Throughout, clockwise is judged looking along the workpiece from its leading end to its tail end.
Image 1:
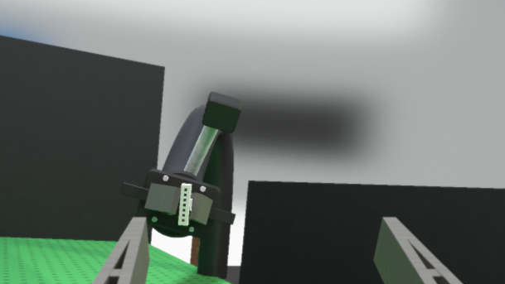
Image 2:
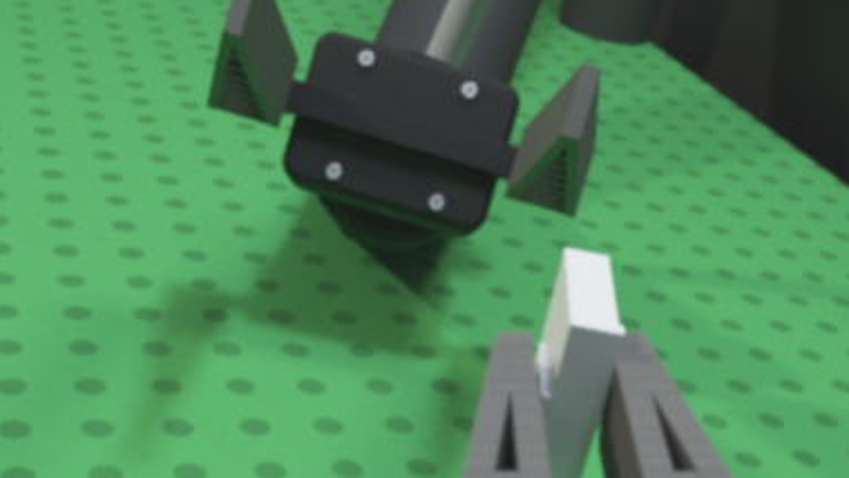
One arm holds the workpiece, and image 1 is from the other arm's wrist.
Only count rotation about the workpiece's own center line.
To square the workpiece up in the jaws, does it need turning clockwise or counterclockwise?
Clockwise
